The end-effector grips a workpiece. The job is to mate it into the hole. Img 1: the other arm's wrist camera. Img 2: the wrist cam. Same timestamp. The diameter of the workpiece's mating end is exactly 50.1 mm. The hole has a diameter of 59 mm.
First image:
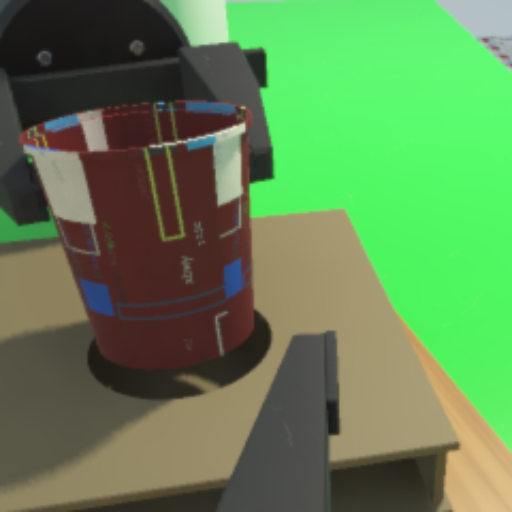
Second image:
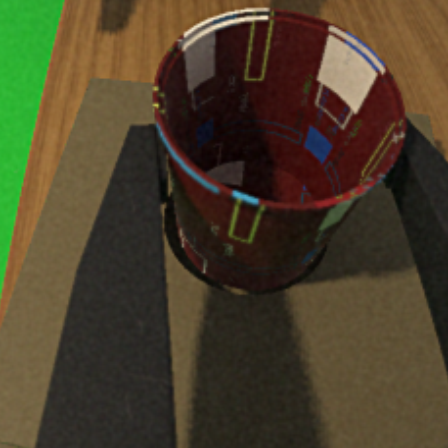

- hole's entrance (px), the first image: [181, 341]
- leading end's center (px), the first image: [177, 329]
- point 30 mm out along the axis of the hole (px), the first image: [166, 260]
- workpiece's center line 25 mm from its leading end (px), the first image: [164, 258]
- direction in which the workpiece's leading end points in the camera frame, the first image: [0.05, 0.88, 0.48]
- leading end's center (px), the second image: [250, 221]
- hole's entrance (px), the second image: [248, 219]
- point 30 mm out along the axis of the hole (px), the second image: [259, 163]
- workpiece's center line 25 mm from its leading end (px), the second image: [261, 182]
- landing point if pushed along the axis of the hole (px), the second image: [249, 226]
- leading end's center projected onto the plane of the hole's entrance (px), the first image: [178, 337]
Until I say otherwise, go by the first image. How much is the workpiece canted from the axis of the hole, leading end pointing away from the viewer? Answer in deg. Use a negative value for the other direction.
-6
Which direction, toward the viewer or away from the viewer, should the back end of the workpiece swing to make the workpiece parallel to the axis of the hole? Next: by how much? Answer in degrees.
6° toward
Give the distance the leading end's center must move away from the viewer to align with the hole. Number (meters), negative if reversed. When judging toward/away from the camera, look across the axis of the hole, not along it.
-0.003
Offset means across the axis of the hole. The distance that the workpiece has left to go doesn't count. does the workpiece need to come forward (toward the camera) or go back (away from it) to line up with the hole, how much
forward, 3 mm
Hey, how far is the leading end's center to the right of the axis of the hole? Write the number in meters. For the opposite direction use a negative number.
0.000
